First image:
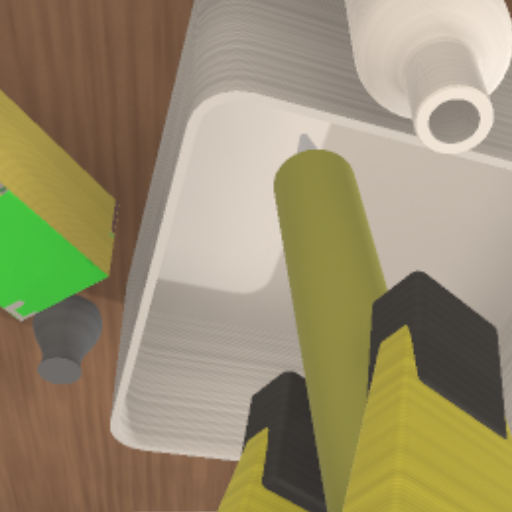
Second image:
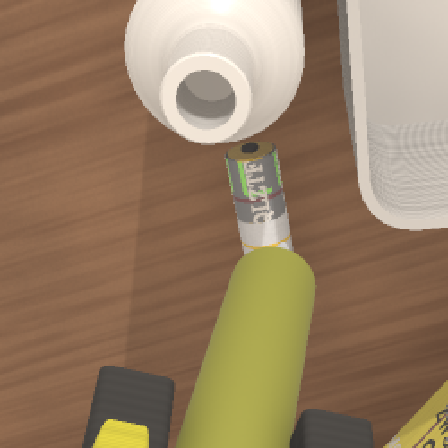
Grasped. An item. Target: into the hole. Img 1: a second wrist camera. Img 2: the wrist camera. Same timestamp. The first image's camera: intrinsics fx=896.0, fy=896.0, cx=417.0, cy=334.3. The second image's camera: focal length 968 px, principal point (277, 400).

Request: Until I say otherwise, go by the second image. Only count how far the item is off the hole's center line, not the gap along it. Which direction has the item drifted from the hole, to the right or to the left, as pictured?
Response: It has drifted to the right.

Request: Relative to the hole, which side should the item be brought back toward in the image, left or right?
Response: Left

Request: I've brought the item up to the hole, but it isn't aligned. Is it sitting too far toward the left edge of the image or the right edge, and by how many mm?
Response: The right edge, 15.7 mm

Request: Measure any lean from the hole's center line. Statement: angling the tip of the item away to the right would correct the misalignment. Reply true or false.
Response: false

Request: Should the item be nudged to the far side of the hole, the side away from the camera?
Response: No

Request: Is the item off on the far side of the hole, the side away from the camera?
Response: Yes

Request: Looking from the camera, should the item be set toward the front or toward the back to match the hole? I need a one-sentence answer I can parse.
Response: It should be set toward the front.
